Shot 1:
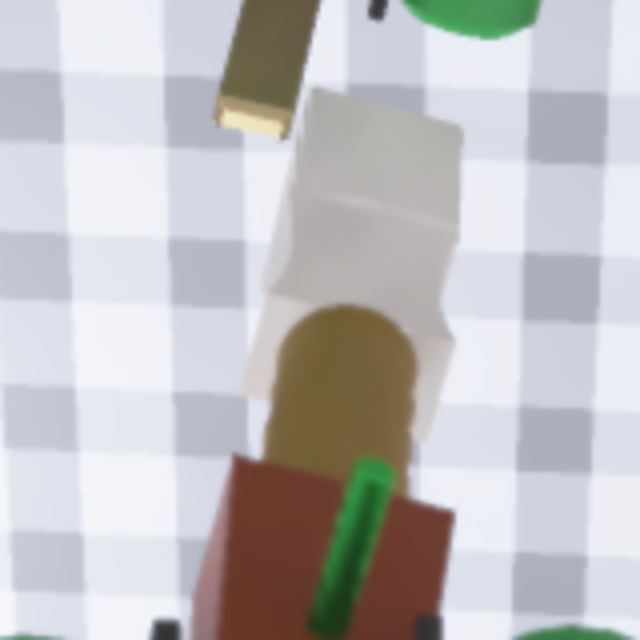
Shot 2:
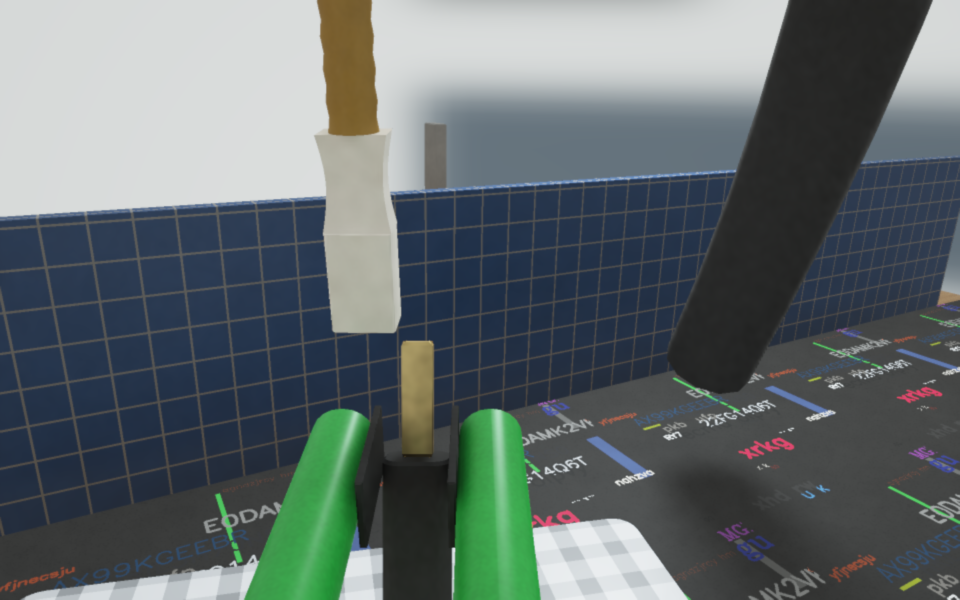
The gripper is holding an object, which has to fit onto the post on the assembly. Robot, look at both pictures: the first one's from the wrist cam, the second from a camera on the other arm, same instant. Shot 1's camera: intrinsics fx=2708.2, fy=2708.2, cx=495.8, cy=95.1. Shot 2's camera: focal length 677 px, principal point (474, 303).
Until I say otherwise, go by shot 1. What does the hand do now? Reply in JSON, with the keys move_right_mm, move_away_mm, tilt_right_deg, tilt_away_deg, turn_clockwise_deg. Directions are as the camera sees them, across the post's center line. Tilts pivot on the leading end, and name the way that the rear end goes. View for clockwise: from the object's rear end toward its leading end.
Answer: {"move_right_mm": -8.7, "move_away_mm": 2.4, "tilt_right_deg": -1, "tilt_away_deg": 22, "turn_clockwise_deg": -2}
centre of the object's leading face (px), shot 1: (372, 157)
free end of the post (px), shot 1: (251, 124)
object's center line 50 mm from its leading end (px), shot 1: (329, 507)
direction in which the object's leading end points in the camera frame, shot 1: [0.00, -0.34, 0.94]
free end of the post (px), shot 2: (417, 341)
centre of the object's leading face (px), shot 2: (367, 323)
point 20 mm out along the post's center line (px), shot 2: (417, 231)
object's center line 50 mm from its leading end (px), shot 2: (345, 19)
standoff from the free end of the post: 3.3 mm
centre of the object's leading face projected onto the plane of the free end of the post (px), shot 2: (367, 342)
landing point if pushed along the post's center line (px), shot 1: (379, 126)
